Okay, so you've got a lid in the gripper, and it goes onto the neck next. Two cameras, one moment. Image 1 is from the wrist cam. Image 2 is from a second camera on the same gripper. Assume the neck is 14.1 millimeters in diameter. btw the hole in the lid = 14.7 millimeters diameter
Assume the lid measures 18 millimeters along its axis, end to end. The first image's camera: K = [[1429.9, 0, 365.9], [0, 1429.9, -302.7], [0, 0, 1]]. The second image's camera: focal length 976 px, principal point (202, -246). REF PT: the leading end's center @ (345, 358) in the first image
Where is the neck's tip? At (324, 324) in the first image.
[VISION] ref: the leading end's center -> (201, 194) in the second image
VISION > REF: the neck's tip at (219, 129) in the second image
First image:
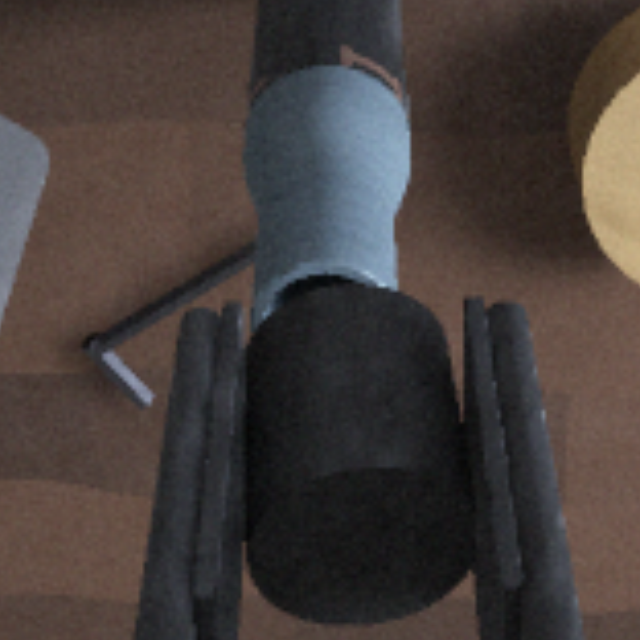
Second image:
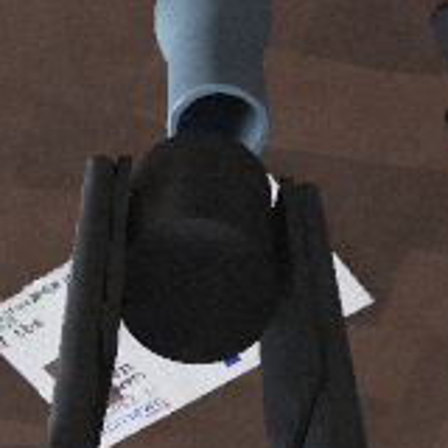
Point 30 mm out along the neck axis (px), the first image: (321, 614)
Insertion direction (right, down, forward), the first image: [-0.02, -0.30, 0.95]
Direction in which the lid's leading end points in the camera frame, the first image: [-0.10, -0.41, 0.91]
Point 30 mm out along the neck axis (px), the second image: (229, 315)
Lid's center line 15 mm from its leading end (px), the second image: (196, 275)
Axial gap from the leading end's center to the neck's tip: 8.4 mm
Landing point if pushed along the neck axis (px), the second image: (200, 149)
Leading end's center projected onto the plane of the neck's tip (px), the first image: (345, 291)

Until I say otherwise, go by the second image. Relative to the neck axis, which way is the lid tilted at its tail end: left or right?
Left

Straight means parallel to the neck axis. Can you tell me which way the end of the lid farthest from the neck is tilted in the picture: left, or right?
Left

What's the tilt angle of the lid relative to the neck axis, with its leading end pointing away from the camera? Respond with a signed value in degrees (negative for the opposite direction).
8

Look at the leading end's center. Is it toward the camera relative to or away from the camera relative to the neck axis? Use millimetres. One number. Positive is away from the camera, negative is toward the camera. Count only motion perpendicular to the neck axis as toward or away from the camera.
3.2

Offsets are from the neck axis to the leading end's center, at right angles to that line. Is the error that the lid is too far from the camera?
Yes

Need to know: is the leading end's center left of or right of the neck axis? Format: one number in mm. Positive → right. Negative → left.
-2.7

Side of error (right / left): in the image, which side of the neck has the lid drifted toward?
Left
